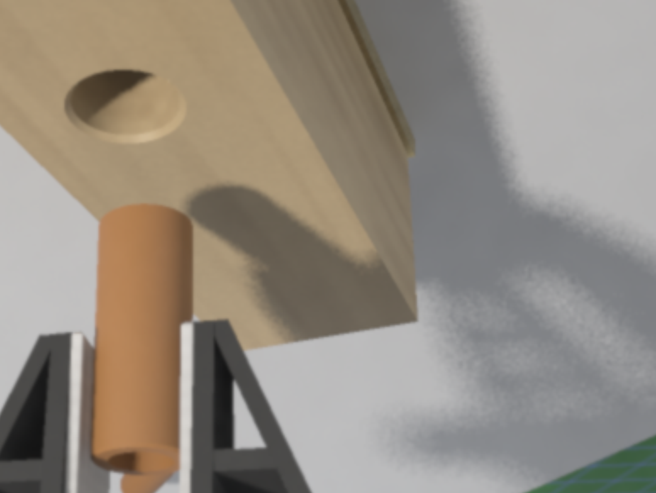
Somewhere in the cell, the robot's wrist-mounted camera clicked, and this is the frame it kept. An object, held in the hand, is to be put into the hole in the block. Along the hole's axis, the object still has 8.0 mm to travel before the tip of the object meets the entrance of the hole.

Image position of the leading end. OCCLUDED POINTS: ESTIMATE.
[145, 228]
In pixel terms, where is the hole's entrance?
[125, 108]
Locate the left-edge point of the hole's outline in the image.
[70, 107]
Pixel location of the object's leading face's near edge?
[146, 203]
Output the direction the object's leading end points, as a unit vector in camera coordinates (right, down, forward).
[0.02, -0.95, 0.31]
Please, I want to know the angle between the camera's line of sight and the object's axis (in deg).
60.7
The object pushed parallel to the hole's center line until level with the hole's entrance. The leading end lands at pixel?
[147, 152]
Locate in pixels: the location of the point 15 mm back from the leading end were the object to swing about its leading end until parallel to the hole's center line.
[142, 381]
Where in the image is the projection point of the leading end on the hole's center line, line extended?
[123, 188]
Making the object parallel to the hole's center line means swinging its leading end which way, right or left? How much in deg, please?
0.0°
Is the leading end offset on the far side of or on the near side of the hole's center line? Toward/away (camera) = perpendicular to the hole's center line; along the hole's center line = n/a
Far side
